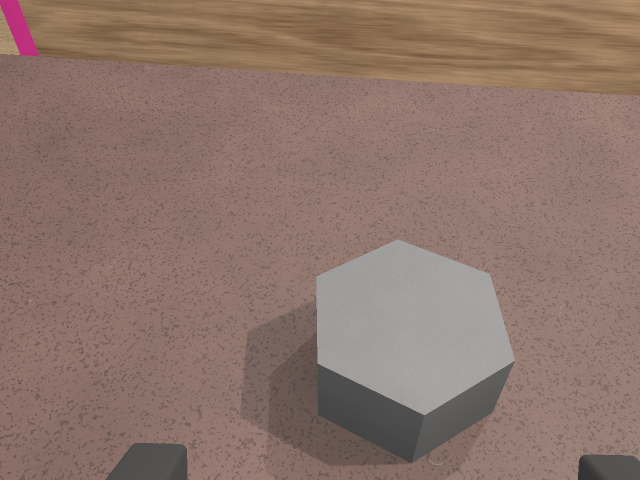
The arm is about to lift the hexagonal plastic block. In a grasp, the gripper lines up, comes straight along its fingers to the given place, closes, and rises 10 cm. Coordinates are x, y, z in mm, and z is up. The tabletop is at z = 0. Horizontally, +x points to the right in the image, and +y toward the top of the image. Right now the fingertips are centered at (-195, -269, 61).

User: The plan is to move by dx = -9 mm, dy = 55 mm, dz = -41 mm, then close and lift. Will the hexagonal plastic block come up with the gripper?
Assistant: No

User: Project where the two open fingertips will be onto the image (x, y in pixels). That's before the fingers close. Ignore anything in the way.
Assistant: (210, 346) and (450, 351)

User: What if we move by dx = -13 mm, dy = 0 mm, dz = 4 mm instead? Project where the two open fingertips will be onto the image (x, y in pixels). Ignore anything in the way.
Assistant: (111, 457) and (510, 467)

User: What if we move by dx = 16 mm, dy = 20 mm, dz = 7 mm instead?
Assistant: (274, 356) and (634, 364)
